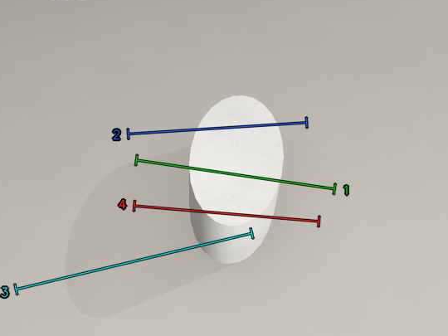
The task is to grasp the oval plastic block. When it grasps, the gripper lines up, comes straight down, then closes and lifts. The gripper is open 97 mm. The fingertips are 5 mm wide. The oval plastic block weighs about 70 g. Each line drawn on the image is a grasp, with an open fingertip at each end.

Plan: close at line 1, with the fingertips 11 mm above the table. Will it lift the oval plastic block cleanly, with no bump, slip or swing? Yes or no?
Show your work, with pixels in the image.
Open fingertips: (136, 160) and (334, 188)
Way in: clear.
The fingers overlap it by 18 mm from their tips.
Width at the pads: 41 mm
Once gripped, the pads press on it head-on.
Weight: about 70 g
Center of mass: (235, 173), 2 mm horizontally from the middle of where it's gripped
The pads can hold that.
Answer: Yes
